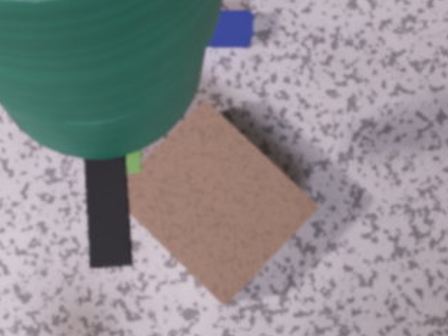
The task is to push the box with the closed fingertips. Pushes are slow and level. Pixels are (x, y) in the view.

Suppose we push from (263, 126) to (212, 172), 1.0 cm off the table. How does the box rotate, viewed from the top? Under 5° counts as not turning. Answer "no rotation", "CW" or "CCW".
CCW
